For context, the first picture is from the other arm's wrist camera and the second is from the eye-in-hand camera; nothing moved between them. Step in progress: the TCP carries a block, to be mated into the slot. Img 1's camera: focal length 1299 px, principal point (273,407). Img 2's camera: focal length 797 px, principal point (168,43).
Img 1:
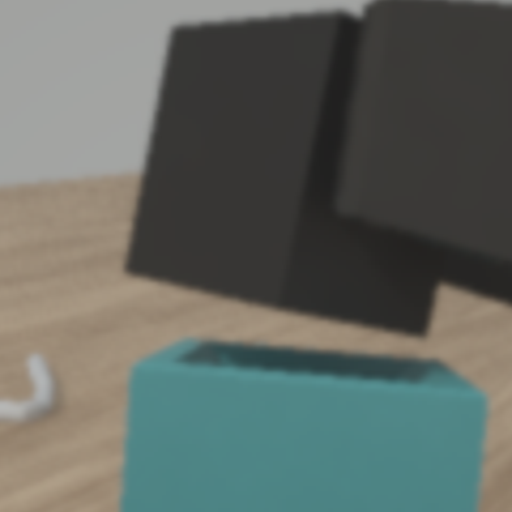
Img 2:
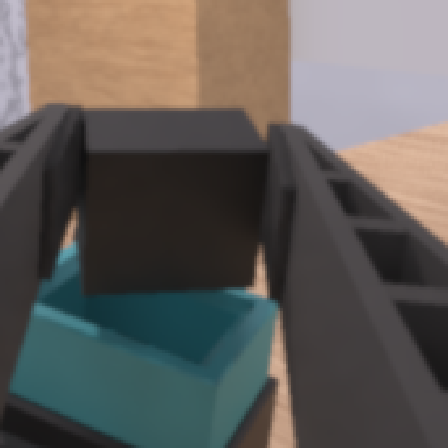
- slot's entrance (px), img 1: (310,360)
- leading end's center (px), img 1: (266,305)
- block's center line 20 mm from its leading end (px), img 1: (313,78)
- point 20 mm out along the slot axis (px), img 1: (331,128)
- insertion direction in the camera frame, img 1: [-0.08, 0.99, 0.11]
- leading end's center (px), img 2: (161,263)
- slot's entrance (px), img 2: (139,298)
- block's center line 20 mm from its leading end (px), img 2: (170,146)
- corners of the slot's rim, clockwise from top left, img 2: (32,293), (91,252), (242,303), (198,355)
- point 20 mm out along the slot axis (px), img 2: (153,174)
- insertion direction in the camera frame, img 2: [-0.11, 0.98, 0.19]
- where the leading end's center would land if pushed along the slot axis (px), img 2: (158,289)
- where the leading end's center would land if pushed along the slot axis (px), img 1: (262,355)

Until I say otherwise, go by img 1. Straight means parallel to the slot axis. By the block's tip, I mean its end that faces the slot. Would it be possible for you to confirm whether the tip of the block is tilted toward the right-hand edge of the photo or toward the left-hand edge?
It is tilted toward the left-hand edge.

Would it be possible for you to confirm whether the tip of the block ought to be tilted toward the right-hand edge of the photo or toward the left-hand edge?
It ought to be tilted toward the right-hand edge.

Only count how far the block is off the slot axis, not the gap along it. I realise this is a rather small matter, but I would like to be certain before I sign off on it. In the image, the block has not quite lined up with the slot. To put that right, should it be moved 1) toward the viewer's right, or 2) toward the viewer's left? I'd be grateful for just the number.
1

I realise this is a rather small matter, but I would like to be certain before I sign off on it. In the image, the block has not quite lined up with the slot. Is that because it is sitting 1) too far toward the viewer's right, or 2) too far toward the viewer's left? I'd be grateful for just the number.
2

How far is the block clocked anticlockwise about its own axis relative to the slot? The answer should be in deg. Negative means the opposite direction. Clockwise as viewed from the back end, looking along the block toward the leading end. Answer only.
36

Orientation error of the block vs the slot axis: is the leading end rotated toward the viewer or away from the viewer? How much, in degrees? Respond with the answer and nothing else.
toward, 1°

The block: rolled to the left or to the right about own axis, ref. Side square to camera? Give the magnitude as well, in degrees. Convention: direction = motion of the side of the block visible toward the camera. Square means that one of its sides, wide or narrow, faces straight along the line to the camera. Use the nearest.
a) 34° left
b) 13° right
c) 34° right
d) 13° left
c

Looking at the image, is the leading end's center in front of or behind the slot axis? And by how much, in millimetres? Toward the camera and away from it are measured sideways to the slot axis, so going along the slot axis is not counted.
behind, 1 mm

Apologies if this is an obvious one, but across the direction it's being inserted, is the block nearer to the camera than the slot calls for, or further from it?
further

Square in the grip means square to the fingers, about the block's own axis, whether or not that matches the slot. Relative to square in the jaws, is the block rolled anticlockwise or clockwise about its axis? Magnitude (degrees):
anticlockwise, 12°

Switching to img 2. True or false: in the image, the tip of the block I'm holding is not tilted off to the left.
True

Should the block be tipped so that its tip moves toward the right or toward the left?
Its tip should move toward the left.

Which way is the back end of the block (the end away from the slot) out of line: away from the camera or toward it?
Toward it

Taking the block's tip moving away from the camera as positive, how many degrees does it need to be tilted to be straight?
-7°
